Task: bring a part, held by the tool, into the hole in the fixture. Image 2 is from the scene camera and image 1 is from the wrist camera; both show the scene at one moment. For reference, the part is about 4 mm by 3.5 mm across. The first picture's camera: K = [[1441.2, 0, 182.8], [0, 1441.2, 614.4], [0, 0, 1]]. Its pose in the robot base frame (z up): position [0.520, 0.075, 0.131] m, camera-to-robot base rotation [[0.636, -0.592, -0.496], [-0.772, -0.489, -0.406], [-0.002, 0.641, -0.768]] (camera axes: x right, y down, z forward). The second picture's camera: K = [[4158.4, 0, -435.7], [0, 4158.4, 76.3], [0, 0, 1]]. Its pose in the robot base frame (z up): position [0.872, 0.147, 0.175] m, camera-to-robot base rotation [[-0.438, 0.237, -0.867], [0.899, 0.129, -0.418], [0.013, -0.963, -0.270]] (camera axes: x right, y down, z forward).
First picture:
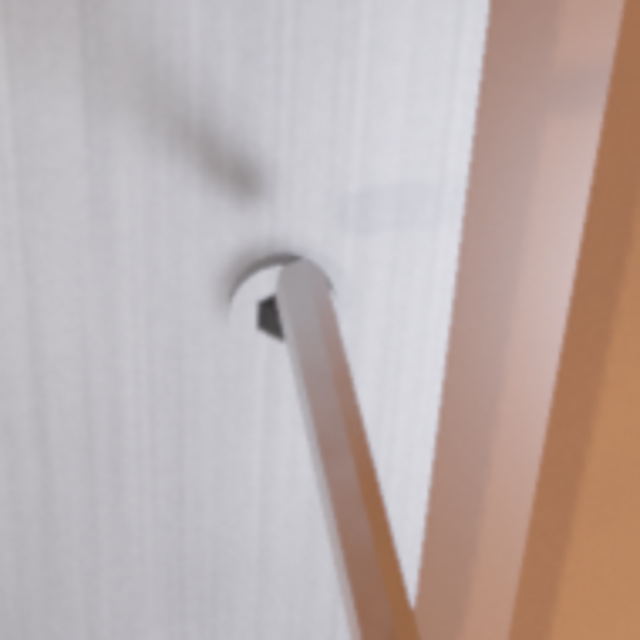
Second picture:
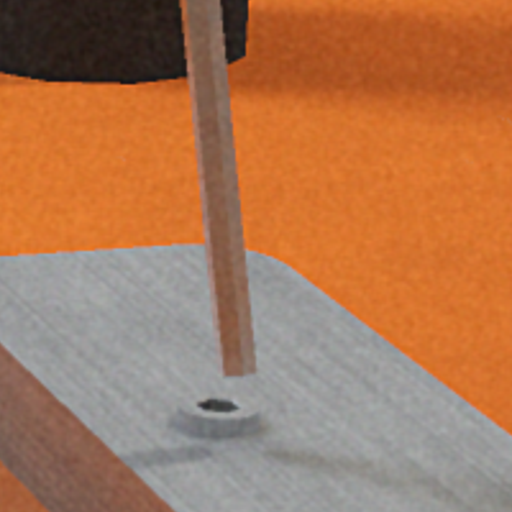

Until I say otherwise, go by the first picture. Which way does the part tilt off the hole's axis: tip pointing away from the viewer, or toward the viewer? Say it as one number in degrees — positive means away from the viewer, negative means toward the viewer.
-10
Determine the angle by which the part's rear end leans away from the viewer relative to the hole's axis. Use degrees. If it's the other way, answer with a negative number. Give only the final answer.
10
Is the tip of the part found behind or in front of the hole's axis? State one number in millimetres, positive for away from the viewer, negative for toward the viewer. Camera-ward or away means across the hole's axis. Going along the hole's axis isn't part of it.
-5.7
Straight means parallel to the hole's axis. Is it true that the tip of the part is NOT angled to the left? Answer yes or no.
no
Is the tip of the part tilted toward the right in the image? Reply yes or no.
no
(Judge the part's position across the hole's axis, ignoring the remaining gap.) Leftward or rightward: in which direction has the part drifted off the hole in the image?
Rightward
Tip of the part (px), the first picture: (299, 278)
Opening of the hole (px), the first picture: (283, 315)
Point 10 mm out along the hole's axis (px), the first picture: (290, 381)
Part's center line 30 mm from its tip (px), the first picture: (371, 582)
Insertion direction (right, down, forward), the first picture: [0.00, -0.64, 0.77]
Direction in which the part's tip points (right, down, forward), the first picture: [-0.09, -0.76, 0.65]
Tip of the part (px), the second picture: (237, 374)
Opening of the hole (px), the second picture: (218, 404)
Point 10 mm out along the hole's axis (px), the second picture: (223, 312)
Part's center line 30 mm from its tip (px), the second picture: (208, 81)
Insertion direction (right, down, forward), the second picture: [-0.01, 0.96, 0.27]
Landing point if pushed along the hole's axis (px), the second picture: (234, 424)
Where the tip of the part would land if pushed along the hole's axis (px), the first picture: (295, 246)
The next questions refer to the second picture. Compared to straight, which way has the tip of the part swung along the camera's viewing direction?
Toward the camera
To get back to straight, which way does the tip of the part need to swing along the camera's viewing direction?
Away from the camera
